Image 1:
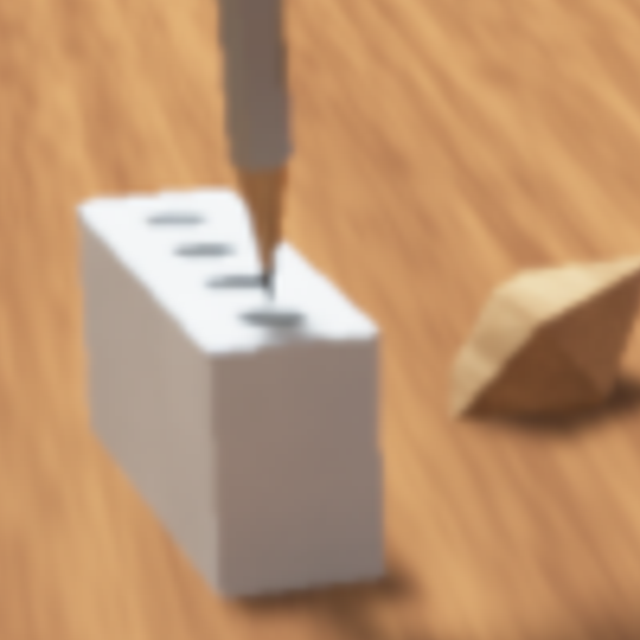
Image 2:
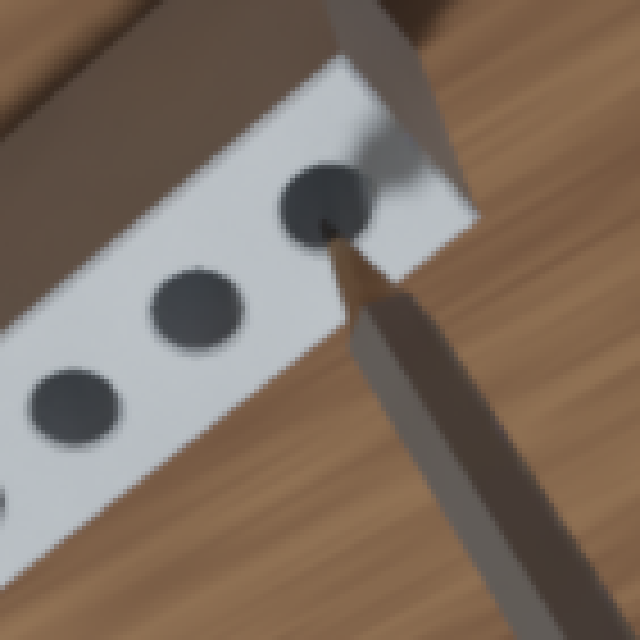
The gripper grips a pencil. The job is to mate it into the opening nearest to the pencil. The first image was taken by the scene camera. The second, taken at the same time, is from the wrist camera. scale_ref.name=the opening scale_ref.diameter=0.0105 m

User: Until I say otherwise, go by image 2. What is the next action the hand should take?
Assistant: Swing the pencil's back end 9° left, pivoting on its leading end. Shift the pencil 0.8 mm right. Then push it straight in.
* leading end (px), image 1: [270, 301]
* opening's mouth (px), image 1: [272, 315]
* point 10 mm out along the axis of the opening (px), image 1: [270, 248]
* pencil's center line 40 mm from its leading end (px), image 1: [252, 43]
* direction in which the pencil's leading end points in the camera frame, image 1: [0.01, 0.88, 0.47]
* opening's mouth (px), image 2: [327, 210]
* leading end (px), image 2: [324, 223]
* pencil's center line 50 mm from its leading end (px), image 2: [485, 487]
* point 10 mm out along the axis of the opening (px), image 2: [342, 260]
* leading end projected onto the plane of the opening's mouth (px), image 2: [321, 215]
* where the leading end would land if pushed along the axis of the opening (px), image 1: [270, 313]
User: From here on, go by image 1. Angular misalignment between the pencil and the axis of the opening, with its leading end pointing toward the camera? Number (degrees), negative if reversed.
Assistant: -9
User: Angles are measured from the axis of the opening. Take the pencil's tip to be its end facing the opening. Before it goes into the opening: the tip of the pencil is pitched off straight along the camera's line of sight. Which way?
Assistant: Away from the lens
